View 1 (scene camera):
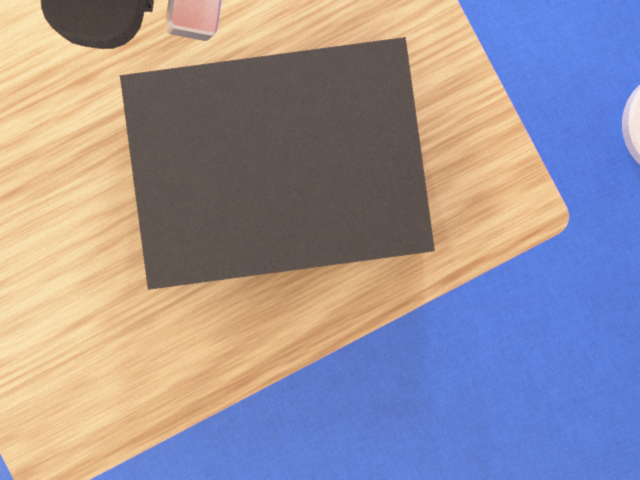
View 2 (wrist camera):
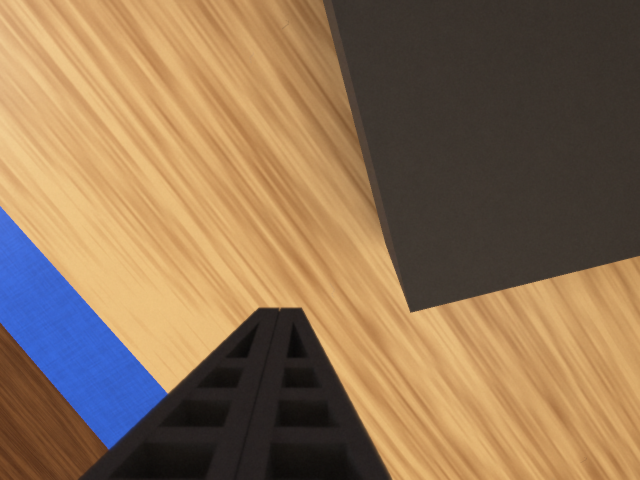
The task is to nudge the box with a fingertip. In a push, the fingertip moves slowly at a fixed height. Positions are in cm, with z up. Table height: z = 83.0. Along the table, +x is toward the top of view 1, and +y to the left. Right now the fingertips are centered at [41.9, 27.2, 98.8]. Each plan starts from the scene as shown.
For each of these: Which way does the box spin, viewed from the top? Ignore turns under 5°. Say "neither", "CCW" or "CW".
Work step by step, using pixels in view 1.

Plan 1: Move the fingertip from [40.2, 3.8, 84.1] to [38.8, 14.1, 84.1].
Center of mass: [279, 168]
Path: [456, 71] to [331, 88]
Looking along the push, its line passes 6.3 cm right of the center of mass.
Pushing on the right turns it counterclockwise.
Answer: CCW

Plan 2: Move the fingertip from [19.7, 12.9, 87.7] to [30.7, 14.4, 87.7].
Center of mass: [279, 168]
Path: [347, 322] to [329, 181]
Looking along the push, its line passes 3.7 cm right of the center of mass.
Pushing on the right turns it counterclockwise.
Answer: CCW
